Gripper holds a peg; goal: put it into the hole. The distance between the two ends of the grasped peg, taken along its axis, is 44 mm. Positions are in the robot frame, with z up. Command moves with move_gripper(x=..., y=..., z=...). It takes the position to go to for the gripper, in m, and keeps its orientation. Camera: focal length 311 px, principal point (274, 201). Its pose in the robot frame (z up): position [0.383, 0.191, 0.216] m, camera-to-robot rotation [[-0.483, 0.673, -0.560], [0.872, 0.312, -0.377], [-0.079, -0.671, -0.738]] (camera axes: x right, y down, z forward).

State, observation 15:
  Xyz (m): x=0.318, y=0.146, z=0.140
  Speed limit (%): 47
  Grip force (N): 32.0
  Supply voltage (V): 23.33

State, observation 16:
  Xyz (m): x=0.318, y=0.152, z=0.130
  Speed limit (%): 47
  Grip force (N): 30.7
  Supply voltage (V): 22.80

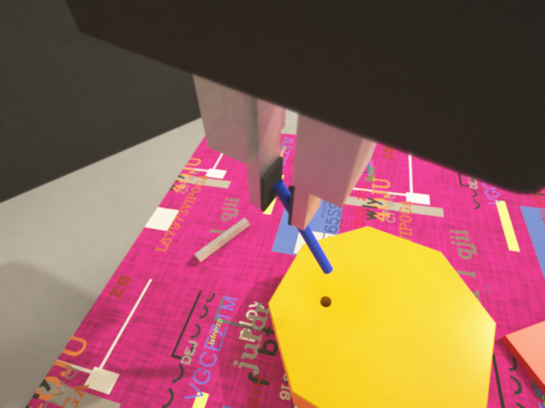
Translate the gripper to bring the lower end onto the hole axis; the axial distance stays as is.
move_gripper(x=0.317, y=0.152, z=0.130)

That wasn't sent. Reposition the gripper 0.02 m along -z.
move_gripper(x=0.318, y=0.152, z=0.110)
